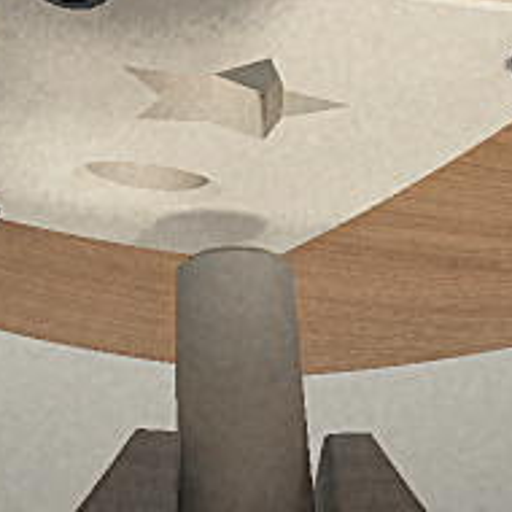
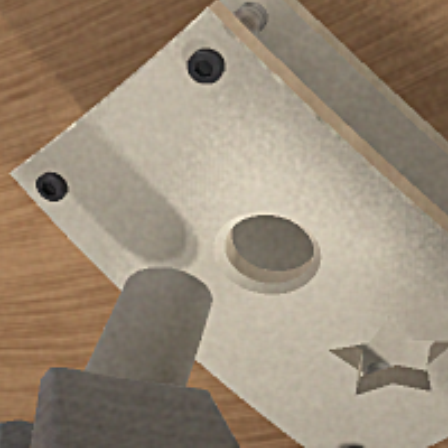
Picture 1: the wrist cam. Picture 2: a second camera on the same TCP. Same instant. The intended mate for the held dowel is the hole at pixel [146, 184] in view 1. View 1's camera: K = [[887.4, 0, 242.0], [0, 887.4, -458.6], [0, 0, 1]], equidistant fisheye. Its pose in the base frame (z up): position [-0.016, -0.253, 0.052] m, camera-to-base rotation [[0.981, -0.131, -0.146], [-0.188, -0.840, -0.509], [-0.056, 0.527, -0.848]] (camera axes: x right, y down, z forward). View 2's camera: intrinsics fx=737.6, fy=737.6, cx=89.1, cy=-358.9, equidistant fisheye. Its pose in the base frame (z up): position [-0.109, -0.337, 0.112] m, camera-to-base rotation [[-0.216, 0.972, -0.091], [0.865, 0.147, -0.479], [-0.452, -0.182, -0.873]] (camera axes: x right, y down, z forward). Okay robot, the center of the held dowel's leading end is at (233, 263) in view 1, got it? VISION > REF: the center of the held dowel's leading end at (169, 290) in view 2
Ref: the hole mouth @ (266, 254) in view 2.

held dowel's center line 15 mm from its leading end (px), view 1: (239, 392)
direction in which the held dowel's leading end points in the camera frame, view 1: [-0.04, -0.35, 0.94]
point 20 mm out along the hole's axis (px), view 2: (218, 344)
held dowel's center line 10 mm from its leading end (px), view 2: (149, 342)
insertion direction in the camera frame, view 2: [0.45, 0.18, 0.87]
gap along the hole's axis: 6.2 mm
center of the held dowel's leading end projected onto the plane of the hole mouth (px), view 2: (186, 266)
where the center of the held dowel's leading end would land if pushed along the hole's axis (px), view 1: (236, 210)

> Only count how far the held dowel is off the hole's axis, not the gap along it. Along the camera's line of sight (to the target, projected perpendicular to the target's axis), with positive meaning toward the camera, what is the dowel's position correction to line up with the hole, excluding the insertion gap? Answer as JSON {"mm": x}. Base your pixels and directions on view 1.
{"mm": 7.4}

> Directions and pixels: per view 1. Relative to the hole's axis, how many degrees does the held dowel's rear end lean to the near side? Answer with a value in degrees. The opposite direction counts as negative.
12

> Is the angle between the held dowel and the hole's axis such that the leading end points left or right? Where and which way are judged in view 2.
left

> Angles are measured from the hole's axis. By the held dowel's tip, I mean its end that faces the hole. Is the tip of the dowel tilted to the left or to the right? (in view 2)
The tip is tilted to the left.
